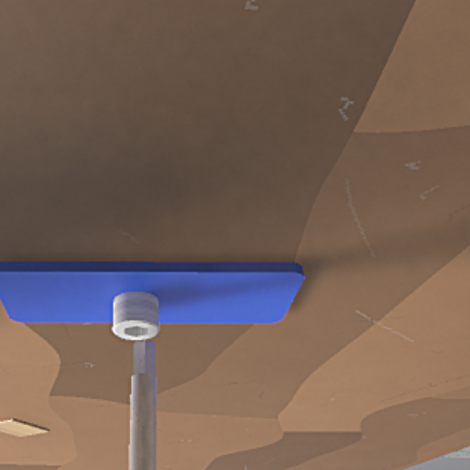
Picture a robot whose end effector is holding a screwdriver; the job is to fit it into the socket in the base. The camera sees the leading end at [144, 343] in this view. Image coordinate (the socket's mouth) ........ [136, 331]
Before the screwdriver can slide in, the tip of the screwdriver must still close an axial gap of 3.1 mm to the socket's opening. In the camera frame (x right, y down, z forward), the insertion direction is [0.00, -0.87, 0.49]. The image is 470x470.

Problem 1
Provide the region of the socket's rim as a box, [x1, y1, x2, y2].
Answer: [124, 326, 147, 336]

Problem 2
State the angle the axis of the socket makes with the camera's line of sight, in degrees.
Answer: 66

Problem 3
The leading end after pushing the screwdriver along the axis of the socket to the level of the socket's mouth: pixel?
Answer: [144, 333]

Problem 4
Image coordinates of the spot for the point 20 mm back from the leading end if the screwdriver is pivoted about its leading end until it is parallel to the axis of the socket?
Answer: [144, 414]

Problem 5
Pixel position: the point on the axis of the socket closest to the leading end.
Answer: [135, 341]

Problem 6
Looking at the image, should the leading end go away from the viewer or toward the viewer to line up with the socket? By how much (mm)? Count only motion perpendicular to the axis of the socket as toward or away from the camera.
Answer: 1.4 mm toward

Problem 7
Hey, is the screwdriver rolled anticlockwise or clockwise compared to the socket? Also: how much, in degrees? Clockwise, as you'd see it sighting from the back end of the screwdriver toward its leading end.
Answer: Can't tell exactly from this view: somewhere between 13 degrees clockwise and 17 degrees anticlockwise. A closer look or another angle would help.
